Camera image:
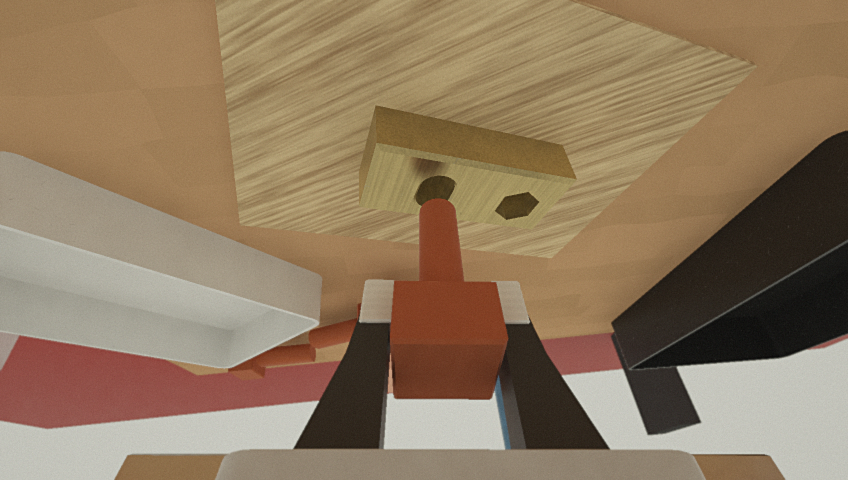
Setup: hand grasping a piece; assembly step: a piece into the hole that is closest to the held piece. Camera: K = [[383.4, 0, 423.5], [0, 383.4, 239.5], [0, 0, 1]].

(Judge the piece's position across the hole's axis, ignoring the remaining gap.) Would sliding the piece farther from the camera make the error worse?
No
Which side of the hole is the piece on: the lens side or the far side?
the lens side
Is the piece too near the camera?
Yes
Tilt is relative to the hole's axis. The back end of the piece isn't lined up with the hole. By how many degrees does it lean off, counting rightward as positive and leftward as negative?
-3°
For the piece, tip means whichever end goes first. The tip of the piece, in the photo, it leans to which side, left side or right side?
right
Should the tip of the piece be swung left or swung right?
It should be swung left.
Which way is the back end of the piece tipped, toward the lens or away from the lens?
Toward the lens
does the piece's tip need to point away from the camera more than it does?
no
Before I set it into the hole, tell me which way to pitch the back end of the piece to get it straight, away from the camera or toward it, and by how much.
Away from the camera by 16°
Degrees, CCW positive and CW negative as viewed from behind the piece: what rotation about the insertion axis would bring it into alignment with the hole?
-16°
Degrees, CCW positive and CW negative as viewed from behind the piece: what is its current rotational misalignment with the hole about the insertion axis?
16°
